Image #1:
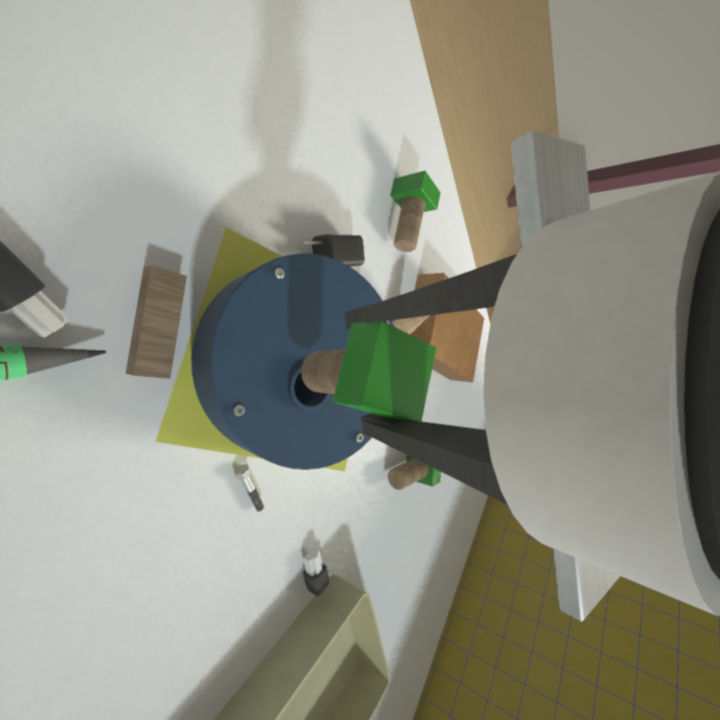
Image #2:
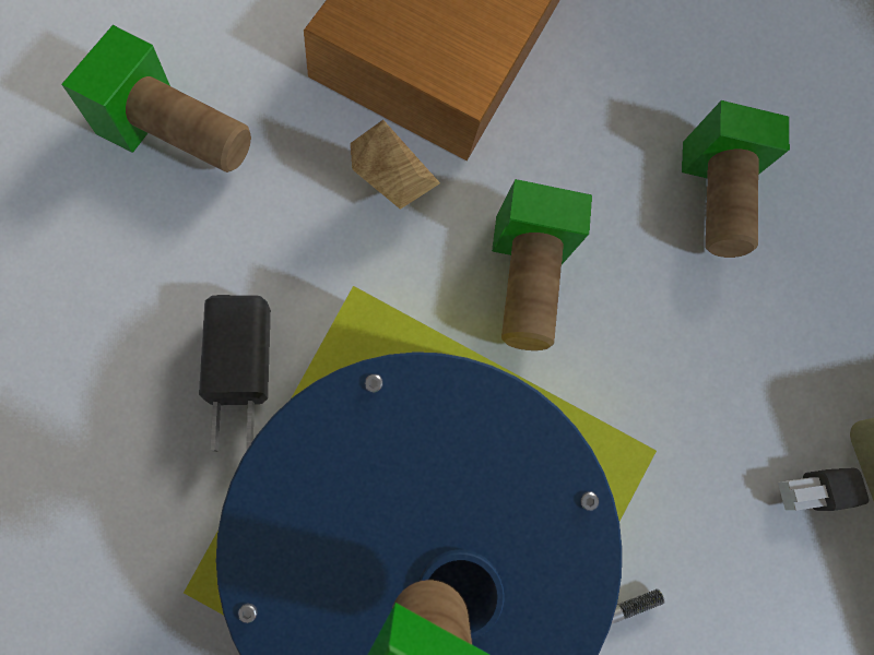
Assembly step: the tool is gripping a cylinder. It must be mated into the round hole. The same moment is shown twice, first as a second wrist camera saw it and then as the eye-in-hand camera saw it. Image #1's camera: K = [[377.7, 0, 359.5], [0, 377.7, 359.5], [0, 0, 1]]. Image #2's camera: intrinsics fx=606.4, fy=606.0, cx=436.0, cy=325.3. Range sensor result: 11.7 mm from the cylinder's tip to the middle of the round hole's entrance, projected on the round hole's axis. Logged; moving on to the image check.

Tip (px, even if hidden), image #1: [318, 371]
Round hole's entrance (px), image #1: [311, 387]
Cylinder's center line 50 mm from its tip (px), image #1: [378, 373]
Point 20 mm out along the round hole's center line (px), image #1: [331, 388]
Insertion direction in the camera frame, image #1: [-0.60, 0.01, 0.80]
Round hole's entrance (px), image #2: [460, 597]
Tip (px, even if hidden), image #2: [429, 617]
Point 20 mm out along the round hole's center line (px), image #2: [464, 627]
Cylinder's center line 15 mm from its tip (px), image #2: [428, 643]
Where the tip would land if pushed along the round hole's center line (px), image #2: [429, 600]
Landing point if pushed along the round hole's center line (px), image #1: [307, 371]
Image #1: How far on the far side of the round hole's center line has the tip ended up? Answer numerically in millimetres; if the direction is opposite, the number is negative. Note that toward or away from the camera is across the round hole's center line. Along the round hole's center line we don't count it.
-3
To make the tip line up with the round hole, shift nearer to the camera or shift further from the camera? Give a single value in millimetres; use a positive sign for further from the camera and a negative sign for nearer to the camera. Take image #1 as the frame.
3
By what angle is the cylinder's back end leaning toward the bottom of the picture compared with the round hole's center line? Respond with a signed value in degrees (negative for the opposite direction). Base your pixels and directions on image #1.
0
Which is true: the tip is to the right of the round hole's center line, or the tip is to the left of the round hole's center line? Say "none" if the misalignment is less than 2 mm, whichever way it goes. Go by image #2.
Left
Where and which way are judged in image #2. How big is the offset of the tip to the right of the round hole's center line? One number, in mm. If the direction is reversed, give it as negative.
-9
